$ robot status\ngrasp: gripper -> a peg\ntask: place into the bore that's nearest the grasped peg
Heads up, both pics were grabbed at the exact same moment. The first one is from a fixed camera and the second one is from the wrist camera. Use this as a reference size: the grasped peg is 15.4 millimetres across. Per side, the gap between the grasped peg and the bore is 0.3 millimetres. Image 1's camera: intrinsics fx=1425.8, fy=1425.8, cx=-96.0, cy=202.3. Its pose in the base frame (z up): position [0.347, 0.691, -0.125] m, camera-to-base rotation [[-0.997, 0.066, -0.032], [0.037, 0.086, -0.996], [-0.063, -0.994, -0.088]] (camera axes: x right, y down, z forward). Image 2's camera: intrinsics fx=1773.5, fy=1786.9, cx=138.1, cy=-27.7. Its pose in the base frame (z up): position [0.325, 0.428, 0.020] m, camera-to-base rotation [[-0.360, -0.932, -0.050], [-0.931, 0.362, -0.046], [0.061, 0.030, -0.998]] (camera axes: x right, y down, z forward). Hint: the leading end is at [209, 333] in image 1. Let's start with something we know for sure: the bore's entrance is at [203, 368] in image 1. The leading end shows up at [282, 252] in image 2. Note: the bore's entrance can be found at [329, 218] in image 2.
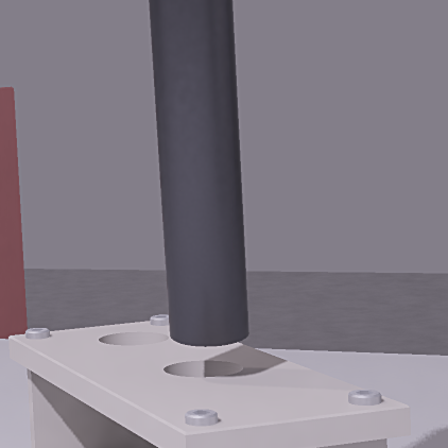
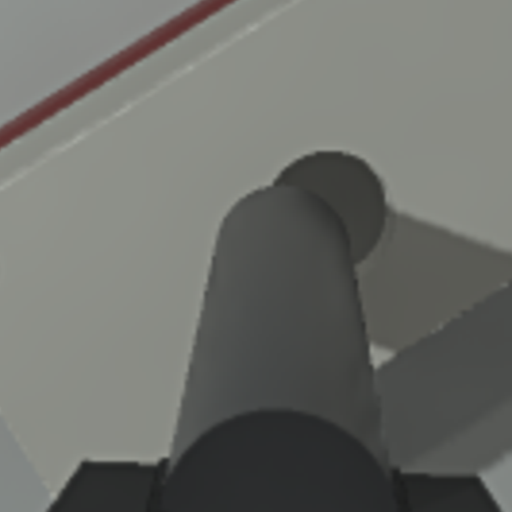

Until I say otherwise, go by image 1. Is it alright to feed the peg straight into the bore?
No. Tilt the peg's tail end 8° away from the camera, pivoting on its leading end. Move the peg 1.5 mm left and 7.0 mm away from the camera. Then guide it straight in.
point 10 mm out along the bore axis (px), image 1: [200, 320]
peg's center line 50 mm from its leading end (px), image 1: [195, 83]
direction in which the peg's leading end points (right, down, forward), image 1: [0.10, 0.97, 0.23]
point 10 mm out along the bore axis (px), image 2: [344, 233]
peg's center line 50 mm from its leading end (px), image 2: [280, 367]
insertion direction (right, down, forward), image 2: [-0.06, -0.03, 1.00]
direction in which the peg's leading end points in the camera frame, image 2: [0.08, -0.04, 1.00]
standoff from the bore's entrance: 8.5 mm
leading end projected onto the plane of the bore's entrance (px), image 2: [272, 239]
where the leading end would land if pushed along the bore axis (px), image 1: [211, 376]
